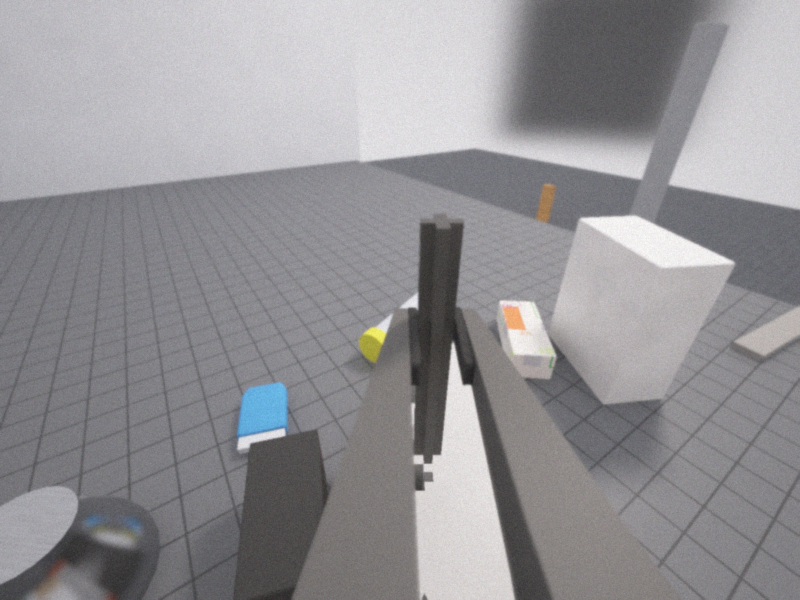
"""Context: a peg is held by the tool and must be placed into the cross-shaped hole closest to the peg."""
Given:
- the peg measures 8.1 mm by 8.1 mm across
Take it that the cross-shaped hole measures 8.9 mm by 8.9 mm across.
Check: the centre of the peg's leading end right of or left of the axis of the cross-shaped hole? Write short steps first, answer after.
Tip at [427, 451], cross-shaped hole at [418, 476]
Gap along the axis ≈ 12.9 mm
Pushed straight in, it lands at [425, 477]
Its miss has a component of 6.6 px right
Scale that way ≈ 3.24 px/mm
Offset = 6.6 / 3.24 = 2.0 mm
=> Right
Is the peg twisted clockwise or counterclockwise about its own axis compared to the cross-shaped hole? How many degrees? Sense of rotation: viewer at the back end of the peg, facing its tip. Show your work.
Across its tip, its midline runs from [413, 451] to [440, 451]
Matched to the cross-shaped hole, that would run from [413, 451] to [440, 451]
So it's rolled about 0°
=> 0 degrees
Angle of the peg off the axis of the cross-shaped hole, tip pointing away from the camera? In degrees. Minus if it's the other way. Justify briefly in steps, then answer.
Tip at [427, 451]
50 mm back along its center line: [436, 307]
If it were straight, that would be at [436, 306]
The difference has a component of 0.9 px closer to the camera
At about 2.47 px/mm, that's 0.9 / 2.47 = 0.4 mm
Its back end leans asin(0.4 / 50) = 0° that way
=> 0
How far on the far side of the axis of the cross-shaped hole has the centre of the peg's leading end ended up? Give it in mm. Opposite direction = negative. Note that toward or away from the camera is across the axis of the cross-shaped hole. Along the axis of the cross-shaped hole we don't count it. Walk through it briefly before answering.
Tip at [427, 451], cross-shaped hole at [418, 476]
Gap along the axis ≈ 12.9 mm
Pushed straight in, it lands at [425, 477]
Its miss has a component of 0.3 px closer to the camera
Scale that way ≈ 3.04 px/mm
Offset = 0.3 / 3.04 = 0.1 mm
=> -0.1
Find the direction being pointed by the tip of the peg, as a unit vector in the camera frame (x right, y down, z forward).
[0.00, 0.85, 0.53]
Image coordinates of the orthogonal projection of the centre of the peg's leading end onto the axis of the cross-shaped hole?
[420, 450]
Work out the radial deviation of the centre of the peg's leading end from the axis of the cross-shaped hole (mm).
2.0
